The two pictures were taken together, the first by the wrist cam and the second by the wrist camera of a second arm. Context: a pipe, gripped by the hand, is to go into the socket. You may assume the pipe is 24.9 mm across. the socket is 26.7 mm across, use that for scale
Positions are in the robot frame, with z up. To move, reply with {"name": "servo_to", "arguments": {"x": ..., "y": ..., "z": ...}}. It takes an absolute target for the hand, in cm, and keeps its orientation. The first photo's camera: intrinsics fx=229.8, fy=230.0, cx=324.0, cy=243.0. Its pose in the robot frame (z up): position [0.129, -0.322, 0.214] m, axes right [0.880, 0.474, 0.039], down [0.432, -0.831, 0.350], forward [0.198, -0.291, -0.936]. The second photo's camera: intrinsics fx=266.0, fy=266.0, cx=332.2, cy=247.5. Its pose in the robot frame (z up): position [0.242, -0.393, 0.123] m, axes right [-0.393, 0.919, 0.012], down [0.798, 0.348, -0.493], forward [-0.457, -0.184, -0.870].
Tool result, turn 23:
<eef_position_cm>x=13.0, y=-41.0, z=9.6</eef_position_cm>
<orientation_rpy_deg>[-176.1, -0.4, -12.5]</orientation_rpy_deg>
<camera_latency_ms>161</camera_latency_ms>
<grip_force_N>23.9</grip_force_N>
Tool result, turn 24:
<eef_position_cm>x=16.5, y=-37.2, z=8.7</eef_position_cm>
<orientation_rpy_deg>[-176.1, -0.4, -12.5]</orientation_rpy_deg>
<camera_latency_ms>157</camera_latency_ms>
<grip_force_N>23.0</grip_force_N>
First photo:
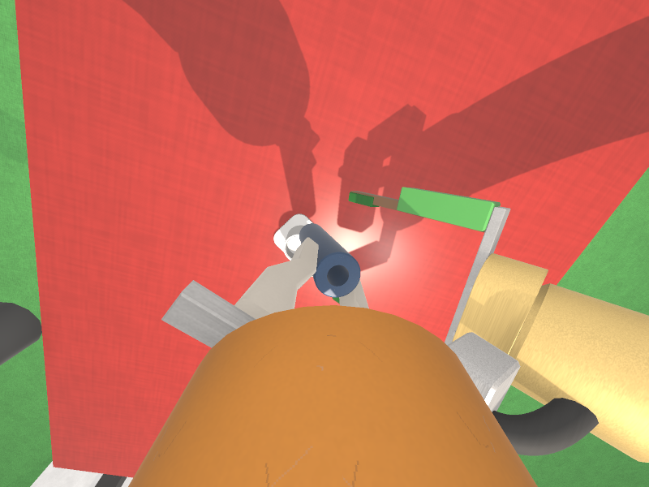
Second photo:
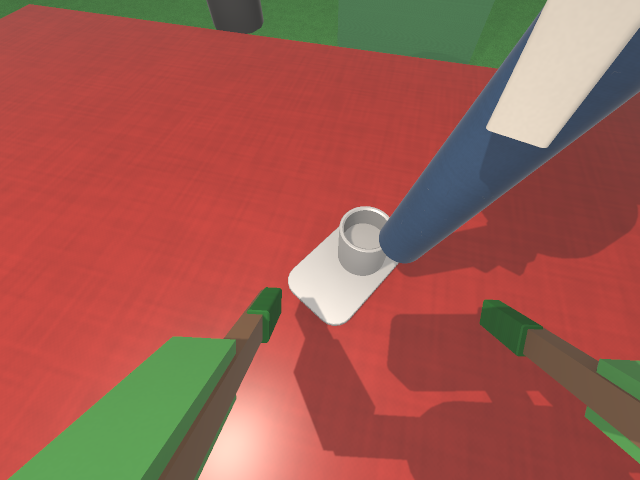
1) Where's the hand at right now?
x=16.5, y=-37.2, z=8.7

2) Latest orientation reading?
[-176.1, -0.4, -12.5]

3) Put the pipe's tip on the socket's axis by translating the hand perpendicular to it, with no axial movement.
{"name": "servo_to", "arguments": {"x": 16.1, "y": -39.2, "z": 8.7}}
